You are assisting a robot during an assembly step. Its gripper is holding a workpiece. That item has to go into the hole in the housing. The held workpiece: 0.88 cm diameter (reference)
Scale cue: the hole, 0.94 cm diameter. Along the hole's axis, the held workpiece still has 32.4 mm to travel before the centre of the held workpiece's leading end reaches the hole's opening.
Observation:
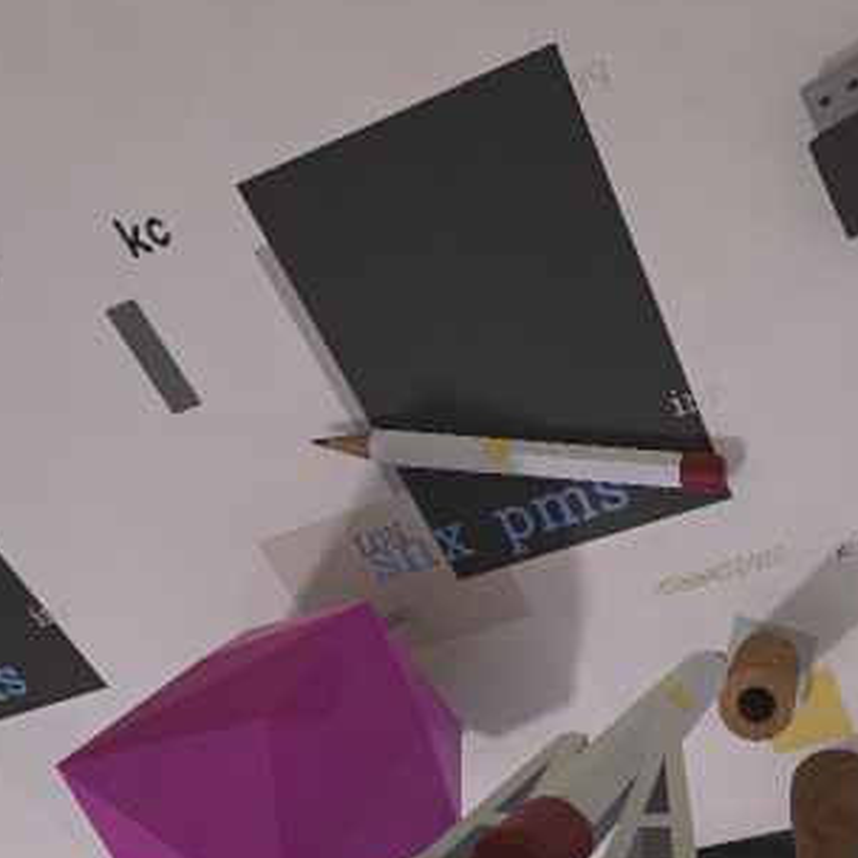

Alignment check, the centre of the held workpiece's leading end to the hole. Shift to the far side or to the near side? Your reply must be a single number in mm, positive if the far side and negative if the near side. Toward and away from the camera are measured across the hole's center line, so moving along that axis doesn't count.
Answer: 19.0

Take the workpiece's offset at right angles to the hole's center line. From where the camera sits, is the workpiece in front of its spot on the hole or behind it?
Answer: in front

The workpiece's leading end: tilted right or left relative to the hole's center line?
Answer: Right

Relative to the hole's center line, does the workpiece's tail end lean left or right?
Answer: Left

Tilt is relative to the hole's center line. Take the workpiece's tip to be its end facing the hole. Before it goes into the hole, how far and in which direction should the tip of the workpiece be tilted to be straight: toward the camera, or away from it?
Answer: 2.4° toward the camera

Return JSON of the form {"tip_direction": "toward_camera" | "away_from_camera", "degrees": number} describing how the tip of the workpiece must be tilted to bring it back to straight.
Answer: {"tip_direction": "toward_camera", "degrees": 2.4}
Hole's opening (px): (756,705)
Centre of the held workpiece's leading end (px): (723,654)
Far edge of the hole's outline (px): (750,722)
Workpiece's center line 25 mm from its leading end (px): (696,682)
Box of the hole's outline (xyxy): [736, 686, 775, 723]
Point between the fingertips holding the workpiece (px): (623,755)
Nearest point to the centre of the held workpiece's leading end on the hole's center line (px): (743,754)
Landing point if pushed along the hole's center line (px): (739,618)
